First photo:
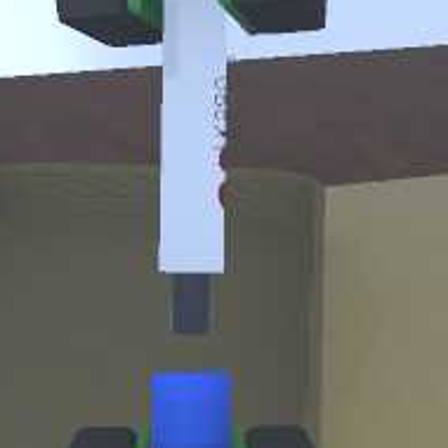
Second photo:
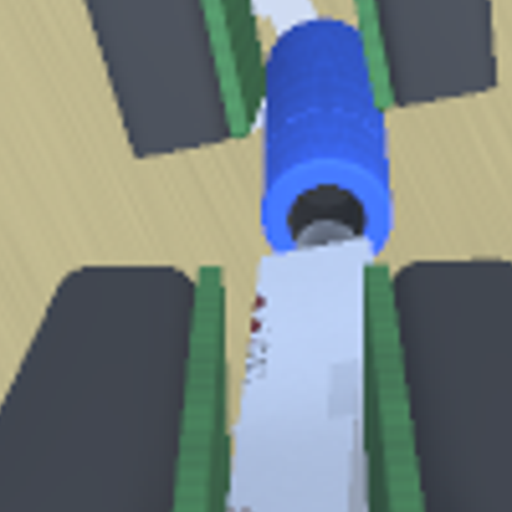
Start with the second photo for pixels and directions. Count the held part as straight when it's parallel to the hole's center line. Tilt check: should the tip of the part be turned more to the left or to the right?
left
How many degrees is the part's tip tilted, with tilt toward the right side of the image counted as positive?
2.5°
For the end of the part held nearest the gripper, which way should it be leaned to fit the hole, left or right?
right
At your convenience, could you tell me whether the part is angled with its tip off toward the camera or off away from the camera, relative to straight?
Away
